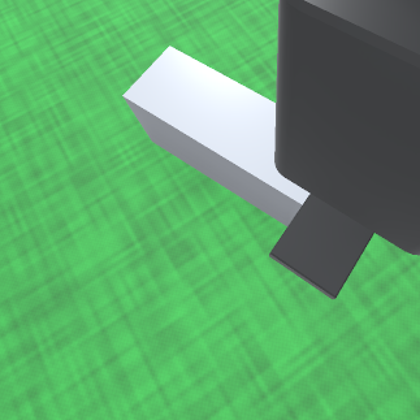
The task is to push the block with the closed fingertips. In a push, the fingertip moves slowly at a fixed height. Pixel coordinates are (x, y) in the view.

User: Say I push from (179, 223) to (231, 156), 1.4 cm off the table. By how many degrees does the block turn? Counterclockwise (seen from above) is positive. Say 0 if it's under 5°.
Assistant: 0
